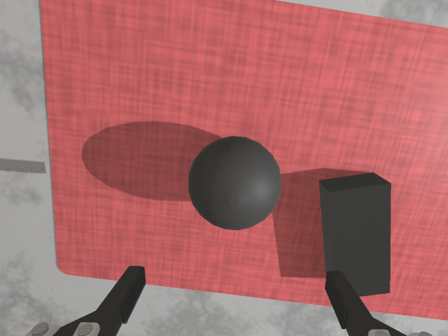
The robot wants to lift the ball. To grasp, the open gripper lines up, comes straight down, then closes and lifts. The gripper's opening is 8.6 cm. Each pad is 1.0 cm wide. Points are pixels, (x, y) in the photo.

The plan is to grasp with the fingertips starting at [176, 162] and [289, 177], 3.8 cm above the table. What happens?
It's held firmly, and lifts cleanly.
